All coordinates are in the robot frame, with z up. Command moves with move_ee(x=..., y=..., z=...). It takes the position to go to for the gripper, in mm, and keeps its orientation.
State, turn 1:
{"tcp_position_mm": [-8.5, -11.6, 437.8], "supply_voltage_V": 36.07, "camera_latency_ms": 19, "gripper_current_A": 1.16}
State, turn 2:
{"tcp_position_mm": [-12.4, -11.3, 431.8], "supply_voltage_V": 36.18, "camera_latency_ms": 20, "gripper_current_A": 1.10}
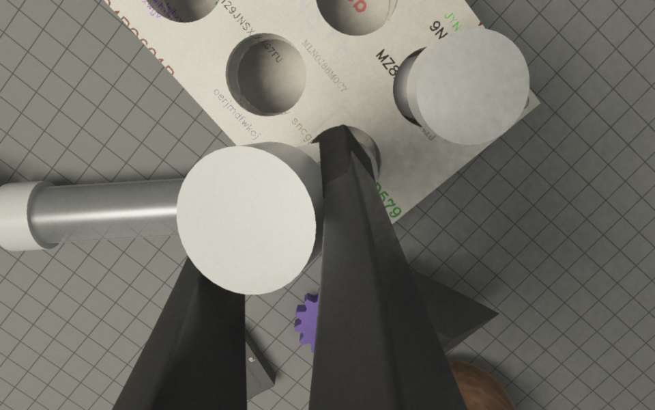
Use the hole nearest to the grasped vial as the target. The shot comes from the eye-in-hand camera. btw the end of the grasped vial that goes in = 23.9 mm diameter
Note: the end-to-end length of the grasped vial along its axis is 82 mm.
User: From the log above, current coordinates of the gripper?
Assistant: [-12.4, -11.3, 431.8]
